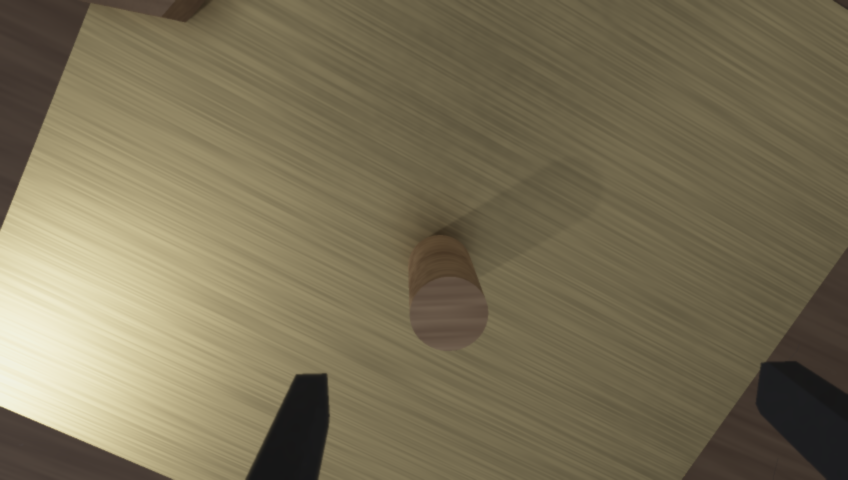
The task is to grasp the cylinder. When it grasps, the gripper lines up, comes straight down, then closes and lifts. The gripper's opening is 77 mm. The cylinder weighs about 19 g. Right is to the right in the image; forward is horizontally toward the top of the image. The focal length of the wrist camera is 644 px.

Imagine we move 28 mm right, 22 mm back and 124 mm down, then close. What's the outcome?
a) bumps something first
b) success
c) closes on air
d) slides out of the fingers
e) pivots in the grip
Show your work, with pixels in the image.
Open fingertips: [444, 286] and [648, 282]
Their height above the table: 34 mm
Way in: a finger hits the cylinder at [436, 319].
Answer: a
